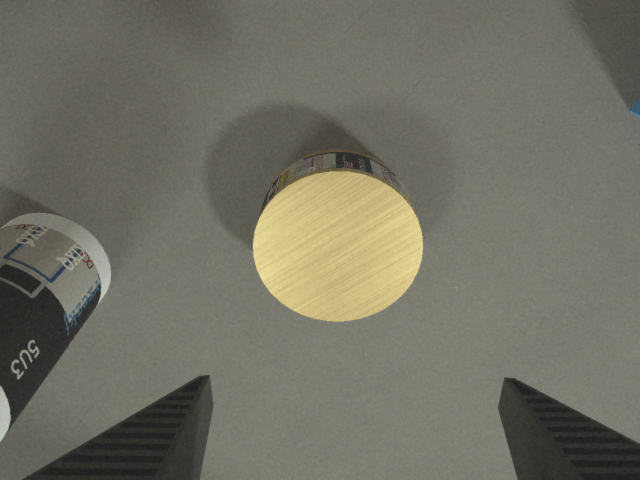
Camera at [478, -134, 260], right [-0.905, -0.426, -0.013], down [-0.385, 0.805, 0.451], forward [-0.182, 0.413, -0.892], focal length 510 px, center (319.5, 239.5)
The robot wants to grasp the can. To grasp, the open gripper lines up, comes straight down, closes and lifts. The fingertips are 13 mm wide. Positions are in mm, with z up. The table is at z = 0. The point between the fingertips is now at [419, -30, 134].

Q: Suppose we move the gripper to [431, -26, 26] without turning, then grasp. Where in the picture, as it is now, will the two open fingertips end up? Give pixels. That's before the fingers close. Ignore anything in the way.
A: [228, 237] and [411, 238]

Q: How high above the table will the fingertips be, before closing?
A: 26 mm

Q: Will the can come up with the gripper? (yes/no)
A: no
